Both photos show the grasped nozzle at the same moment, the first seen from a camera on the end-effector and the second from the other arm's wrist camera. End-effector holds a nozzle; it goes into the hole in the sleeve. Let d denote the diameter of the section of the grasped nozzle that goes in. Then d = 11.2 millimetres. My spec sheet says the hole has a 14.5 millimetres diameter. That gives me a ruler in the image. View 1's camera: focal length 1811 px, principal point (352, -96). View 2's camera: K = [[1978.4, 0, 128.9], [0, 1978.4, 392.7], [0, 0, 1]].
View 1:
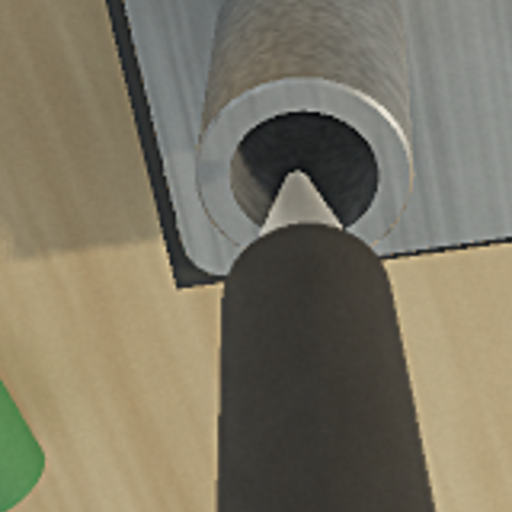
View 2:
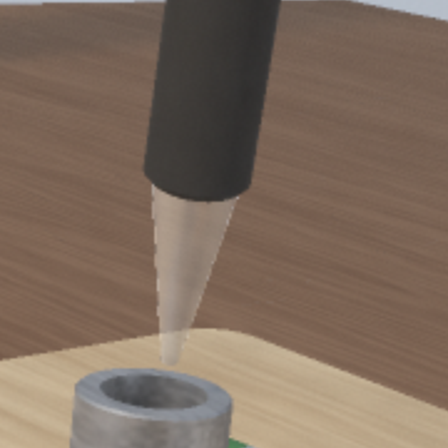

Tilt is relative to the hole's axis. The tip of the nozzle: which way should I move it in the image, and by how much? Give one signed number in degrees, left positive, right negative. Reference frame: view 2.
-2°
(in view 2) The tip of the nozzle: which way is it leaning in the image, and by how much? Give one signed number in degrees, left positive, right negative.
2°
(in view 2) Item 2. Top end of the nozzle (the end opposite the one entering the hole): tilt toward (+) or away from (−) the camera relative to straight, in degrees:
12°
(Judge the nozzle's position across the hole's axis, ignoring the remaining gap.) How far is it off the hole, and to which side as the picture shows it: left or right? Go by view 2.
1.6 mm to the right
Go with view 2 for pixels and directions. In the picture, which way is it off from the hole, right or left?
right
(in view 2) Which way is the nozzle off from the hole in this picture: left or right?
right
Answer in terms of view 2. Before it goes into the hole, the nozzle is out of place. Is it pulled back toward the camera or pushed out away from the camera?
Pulled back
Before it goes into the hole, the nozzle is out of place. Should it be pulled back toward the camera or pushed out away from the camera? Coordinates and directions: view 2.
Pushed out
